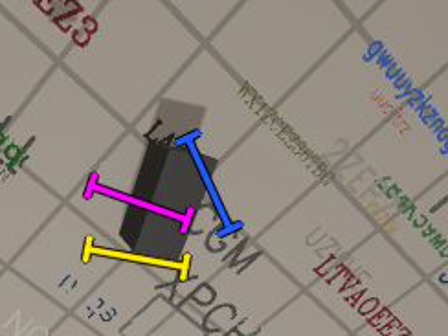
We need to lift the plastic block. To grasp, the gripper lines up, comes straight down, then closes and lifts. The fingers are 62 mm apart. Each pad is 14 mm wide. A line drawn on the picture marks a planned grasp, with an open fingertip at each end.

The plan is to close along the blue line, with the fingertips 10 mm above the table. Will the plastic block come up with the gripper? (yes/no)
no
